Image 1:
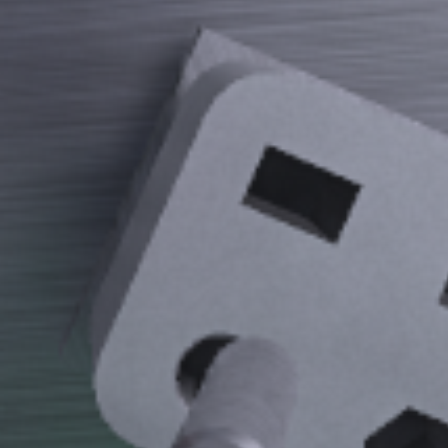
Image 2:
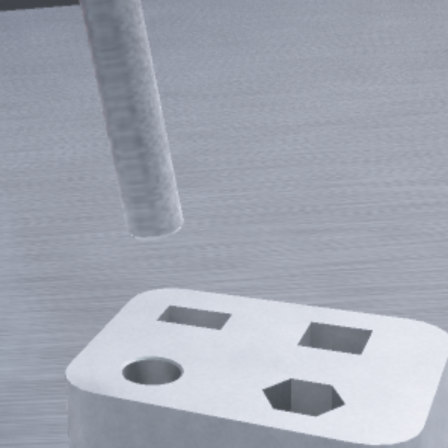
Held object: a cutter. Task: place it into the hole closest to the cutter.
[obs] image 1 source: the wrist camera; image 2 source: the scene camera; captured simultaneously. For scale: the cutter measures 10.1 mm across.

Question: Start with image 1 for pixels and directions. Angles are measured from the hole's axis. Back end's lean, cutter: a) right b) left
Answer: b
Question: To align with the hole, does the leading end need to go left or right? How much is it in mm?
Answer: 2 mm left
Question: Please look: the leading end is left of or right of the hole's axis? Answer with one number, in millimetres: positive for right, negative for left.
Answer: 2
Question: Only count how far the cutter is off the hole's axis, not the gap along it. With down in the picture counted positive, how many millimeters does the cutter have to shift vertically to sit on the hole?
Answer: 5 mm
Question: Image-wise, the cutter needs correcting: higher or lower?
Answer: Lower
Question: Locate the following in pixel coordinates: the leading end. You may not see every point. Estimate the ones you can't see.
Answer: (254, 380)
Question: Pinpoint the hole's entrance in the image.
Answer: (219, 378)
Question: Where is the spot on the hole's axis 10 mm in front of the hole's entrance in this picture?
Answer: (226, 394)
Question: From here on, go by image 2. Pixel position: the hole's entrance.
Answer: (151, 370)
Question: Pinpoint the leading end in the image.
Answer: (156, 231)
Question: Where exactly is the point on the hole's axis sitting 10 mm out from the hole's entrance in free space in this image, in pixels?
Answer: (149, 320)
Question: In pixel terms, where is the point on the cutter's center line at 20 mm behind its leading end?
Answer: (135, 127)
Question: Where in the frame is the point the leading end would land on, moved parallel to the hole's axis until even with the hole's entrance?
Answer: (159, 358)
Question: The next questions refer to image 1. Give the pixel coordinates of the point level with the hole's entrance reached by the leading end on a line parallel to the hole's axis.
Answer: (235, 341)
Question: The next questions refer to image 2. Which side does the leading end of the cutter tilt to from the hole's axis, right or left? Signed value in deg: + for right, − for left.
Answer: 9
